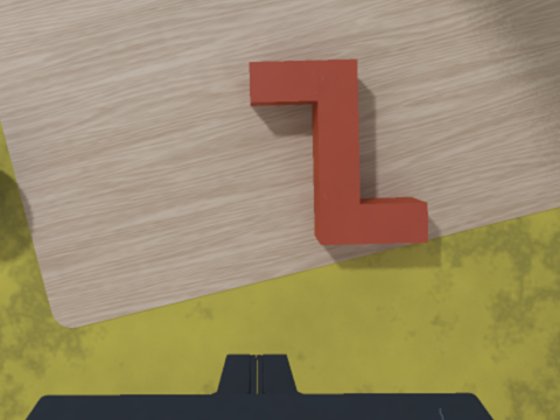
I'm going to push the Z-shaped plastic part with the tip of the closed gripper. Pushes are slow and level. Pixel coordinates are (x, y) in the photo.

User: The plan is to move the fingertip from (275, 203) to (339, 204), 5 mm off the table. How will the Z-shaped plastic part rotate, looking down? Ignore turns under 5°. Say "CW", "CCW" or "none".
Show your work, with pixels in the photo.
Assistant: In the photo, it goes mostly right.
The center of mass is at (334, 152).
The push's line passes below the center of mass.
Pushing right, below the center of mass, turns it counterclockwise.
Answer: CCW
